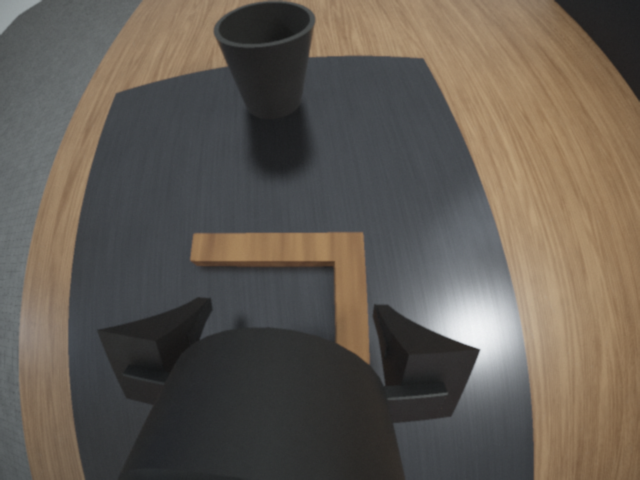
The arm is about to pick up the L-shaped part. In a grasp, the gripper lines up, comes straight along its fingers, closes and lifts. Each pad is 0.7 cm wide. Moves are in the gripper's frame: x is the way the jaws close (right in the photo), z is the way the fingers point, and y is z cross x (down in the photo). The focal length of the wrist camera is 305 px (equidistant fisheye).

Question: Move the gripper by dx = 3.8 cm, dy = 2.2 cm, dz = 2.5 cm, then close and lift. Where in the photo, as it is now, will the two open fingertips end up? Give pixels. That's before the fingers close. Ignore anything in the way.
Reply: (295, 316) and (424, 317)

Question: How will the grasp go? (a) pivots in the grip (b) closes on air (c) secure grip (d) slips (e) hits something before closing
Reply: c

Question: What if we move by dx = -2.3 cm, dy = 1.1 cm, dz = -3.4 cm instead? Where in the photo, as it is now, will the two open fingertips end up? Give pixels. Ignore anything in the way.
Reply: (143, 359) and (321, 379)
